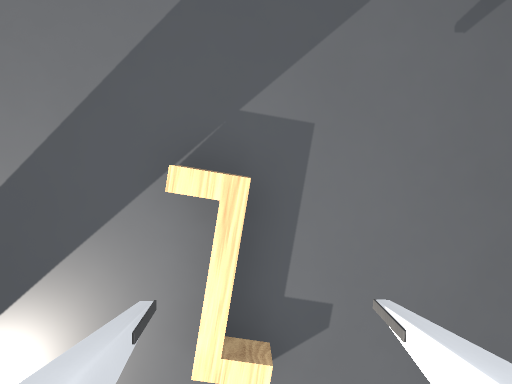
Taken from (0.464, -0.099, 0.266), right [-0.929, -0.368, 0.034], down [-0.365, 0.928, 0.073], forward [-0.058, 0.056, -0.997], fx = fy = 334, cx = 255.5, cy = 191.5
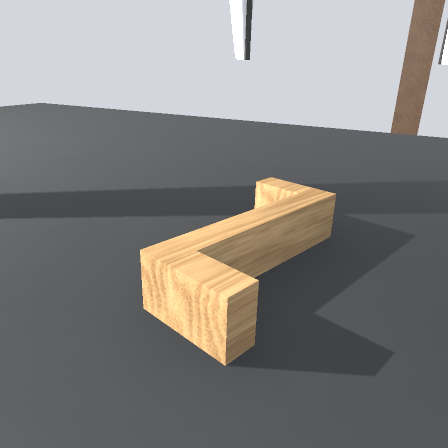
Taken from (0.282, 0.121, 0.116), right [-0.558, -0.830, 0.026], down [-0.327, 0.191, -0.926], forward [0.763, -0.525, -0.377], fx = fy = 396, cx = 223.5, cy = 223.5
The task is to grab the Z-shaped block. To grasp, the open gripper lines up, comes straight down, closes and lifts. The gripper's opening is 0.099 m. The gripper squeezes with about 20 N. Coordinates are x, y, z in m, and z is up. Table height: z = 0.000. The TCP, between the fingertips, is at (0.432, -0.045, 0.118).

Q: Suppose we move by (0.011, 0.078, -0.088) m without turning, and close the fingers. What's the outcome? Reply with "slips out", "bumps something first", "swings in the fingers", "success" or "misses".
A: success

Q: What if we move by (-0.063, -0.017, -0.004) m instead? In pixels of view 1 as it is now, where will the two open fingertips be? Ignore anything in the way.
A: (297, 314) and (501, 312)

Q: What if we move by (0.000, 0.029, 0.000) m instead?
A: (134, 362) and (348, 360)
